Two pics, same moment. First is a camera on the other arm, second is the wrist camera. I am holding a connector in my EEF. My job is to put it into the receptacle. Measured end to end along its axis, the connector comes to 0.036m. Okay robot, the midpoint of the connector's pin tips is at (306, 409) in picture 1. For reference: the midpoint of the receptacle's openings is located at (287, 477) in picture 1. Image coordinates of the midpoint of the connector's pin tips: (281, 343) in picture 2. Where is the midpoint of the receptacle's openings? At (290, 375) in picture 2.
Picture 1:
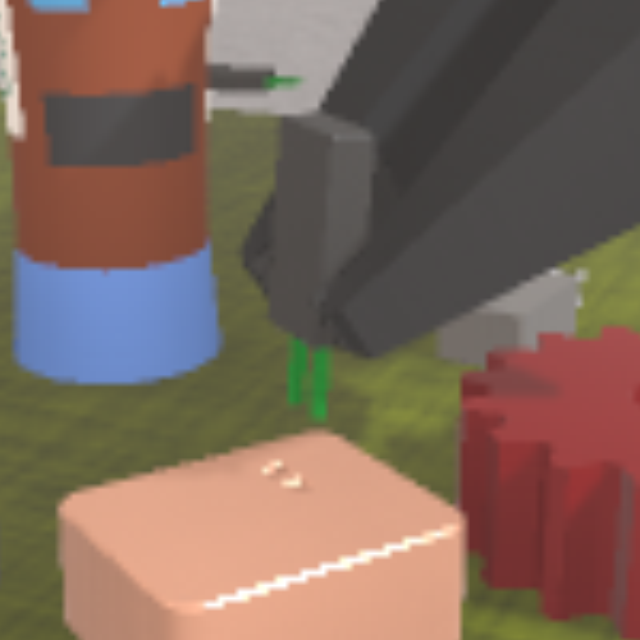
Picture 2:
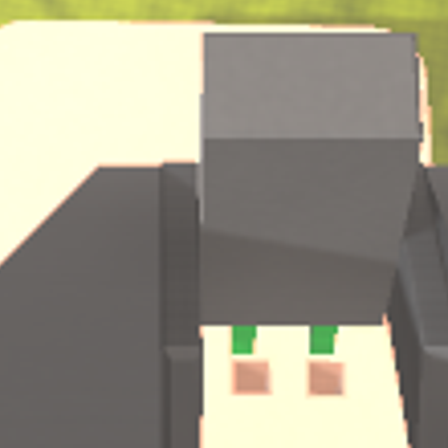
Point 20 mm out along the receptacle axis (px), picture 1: (286, 329)
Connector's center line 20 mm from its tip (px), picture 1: (317, 257)
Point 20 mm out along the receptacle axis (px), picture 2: (318, 243)
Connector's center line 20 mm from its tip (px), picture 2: (296, 214)
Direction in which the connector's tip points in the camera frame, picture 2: [0.00, 0.51, 0.86]
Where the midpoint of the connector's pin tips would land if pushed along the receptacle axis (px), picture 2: (269, 401)
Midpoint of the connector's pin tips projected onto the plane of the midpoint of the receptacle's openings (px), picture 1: (306, 478)
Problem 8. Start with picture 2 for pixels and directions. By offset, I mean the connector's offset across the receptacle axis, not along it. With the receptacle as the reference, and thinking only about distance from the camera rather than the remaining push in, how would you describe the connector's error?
Closer to the camera than the target
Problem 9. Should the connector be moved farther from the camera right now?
Yes
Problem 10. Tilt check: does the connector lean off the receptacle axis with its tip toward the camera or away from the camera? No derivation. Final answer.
Away
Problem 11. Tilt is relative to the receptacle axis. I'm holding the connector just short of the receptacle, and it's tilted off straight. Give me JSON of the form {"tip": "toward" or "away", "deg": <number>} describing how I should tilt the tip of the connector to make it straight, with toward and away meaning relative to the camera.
{"tip": "toward", "deg": 3}
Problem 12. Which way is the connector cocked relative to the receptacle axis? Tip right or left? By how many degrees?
2 degrees right
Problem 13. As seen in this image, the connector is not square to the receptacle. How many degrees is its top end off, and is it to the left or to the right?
2 degrees, to the left
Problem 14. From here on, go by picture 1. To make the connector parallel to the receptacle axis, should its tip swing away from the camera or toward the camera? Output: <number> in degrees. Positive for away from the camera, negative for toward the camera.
0
